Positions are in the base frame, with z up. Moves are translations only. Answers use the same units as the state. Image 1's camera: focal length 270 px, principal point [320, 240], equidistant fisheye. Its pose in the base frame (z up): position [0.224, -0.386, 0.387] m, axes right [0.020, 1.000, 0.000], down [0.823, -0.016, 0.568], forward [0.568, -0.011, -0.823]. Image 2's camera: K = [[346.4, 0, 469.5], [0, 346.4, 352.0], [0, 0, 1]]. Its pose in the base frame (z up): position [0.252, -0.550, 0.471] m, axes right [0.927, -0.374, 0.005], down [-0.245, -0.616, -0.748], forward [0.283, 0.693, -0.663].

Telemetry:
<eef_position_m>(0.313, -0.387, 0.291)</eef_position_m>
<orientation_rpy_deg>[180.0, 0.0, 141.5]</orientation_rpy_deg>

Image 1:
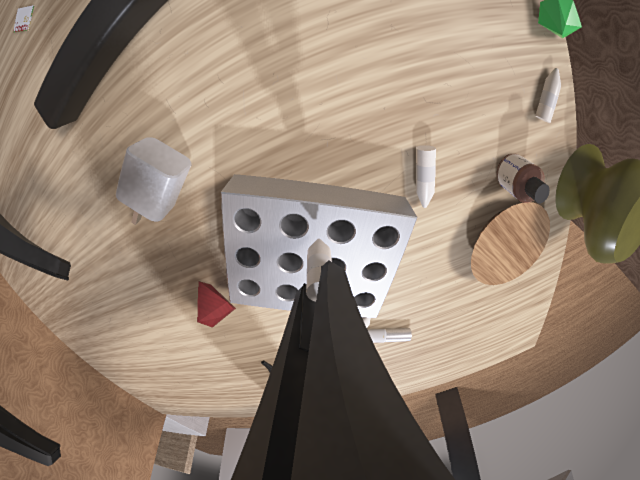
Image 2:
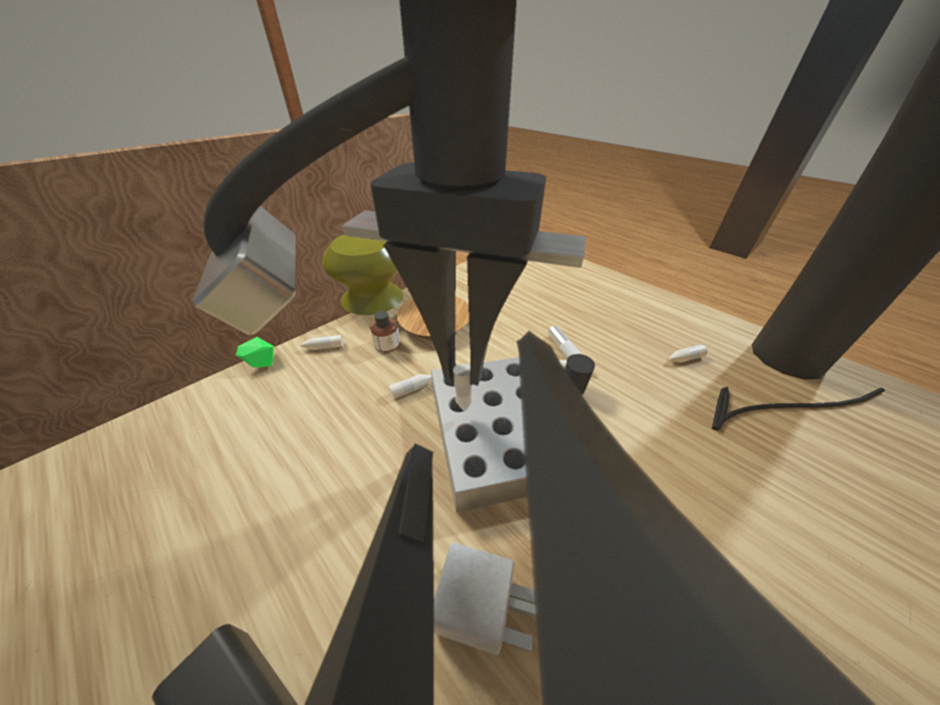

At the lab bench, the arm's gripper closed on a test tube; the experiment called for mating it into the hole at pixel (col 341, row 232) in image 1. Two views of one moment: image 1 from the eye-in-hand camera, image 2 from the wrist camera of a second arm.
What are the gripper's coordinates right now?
(0.313, -0.387, 0.291)
